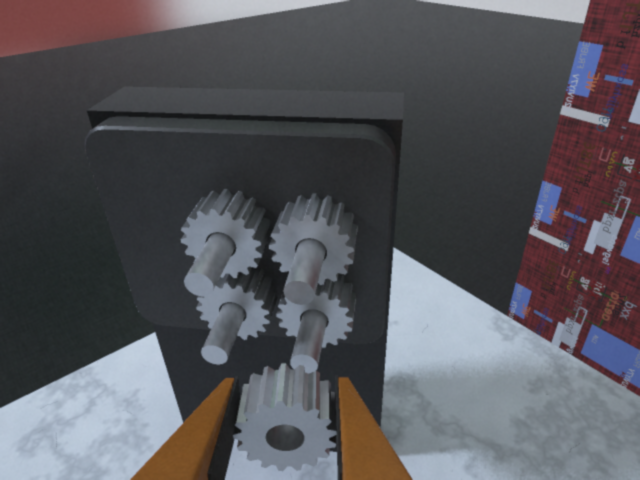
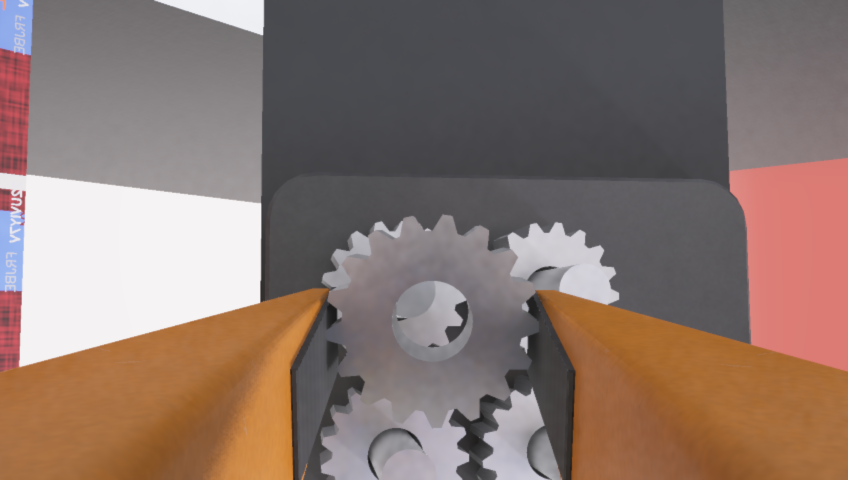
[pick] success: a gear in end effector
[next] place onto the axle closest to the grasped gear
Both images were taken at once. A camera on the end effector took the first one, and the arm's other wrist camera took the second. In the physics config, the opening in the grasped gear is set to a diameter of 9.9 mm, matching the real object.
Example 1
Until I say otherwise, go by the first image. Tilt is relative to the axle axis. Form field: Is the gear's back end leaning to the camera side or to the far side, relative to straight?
The back end leans 7° to the camera side.

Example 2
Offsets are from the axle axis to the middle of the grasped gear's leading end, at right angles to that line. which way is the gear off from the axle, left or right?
left

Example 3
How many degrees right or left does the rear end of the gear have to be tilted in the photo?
7° left.

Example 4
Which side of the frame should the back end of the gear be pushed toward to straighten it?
Left

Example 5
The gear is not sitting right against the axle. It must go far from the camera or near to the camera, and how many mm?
Far from the camera, by 2.9 mm.
